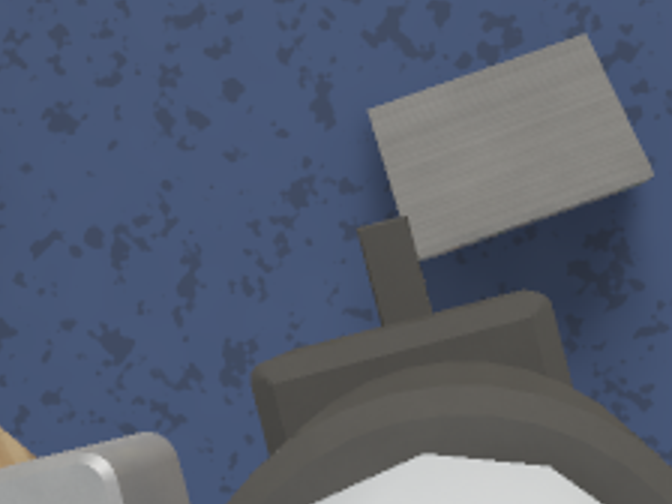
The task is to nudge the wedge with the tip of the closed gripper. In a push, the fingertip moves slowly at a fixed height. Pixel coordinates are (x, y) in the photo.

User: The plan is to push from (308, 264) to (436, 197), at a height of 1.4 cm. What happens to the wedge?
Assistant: It slides along with almost no turn.
